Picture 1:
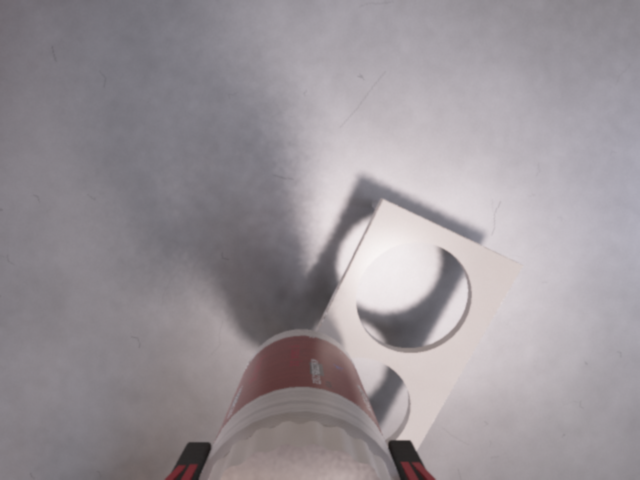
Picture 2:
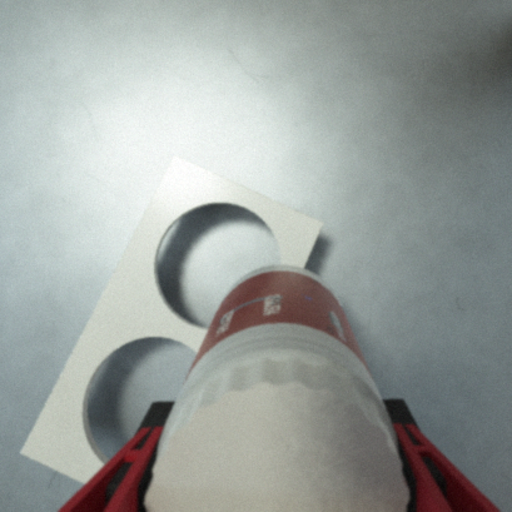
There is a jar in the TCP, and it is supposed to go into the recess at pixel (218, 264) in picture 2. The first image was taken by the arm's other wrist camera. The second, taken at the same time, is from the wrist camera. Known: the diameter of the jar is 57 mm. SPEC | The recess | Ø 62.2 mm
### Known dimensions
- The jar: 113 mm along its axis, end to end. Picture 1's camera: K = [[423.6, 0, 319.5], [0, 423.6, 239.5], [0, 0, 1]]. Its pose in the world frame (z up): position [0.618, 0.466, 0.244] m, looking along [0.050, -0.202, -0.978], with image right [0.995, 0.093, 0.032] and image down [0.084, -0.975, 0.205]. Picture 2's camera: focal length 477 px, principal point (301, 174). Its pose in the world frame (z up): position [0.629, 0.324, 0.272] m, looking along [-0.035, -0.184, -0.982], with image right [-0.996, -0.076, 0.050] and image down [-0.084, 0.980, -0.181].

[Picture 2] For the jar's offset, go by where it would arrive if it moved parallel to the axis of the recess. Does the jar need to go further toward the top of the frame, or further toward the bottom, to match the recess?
Further toward the top
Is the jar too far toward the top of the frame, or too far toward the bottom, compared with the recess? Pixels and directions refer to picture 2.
Too far toward the bottom
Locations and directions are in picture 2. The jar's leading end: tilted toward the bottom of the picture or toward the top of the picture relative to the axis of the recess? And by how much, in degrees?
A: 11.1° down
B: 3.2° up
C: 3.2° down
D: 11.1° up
D
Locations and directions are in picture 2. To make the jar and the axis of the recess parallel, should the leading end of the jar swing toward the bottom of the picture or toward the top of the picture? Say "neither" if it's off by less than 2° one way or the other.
Down
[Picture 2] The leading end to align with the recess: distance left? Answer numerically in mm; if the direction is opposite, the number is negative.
31
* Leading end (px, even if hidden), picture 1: (300, 385)
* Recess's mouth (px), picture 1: (355, 408)
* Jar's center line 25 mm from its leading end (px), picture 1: (300, 406)
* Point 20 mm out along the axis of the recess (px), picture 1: (360, 431)
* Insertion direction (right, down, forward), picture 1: [-0.03, -0.21, 0.98]
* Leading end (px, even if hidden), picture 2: (280, 328)
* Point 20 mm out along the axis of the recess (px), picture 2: (212, 264)
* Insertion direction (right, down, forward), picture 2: [-0.05, 0.18, 0.98]
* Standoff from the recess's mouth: 22 mm
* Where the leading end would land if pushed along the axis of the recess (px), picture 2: (280, 321)
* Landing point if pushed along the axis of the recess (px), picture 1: (301, 364)
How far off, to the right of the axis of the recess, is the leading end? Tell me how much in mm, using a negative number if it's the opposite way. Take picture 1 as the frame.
-28
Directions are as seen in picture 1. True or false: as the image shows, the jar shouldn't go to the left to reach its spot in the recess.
True
